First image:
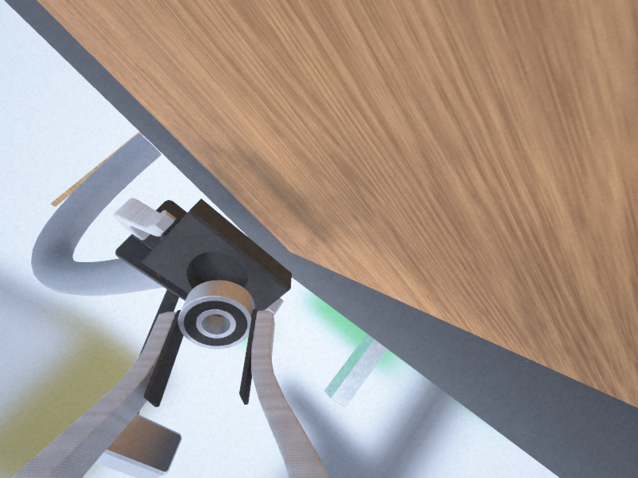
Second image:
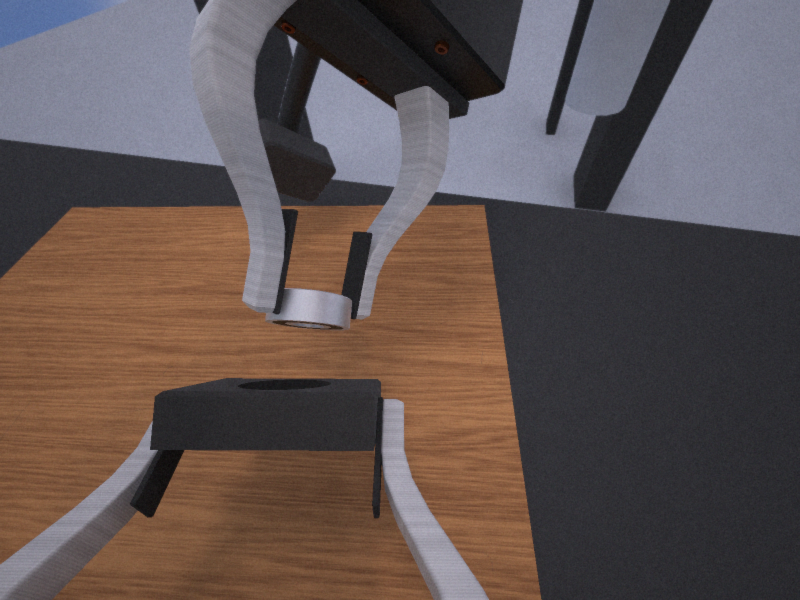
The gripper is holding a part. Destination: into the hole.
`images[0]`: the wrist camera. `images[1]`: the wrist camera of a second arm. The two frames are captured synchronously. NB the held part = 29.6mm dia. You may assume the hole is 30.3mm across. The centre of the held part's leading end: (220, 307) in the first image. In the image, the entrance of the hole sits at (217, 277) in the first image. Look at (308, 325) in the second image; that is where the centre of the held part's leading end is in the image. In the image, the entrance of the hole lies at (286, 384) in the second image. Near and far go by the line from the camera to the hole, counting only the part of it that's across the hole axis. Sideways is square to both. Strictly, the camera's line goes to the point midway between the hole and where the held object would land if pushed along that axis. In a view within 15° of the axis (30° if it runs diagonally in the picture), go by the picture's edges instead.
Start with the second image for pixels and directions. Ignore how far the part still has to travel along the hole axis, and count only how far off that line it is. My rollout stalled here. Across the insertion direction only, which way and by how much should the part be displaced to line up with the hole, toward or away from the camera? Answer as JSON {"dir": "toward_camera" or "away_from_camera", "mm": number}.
{"dir": "toward_camera", "mm": 2.1}
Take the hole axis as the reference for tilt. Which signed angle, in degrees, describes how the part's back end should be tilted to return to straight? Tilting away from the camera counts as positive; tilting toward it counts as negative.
-2°
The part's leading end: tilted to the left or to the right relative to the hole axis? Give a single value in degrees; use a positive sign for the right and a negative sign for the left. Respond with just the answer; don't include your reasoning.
-4
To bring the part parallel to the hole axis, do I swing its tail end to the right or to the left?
Left
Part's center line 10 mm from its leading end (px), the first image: (216, 323)
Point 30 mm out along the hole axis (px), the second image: (289, 297)
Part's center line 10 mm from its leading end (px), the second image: (311, 298)
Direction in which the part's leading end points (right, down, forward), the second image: [-0.07, 0.98, -0.18]
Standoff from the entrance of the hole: 20.3 mm
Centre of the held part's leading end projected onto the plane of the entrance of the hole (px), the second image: (306, 382)
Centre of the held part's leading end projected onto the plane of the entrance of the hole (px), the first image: (231, 280)
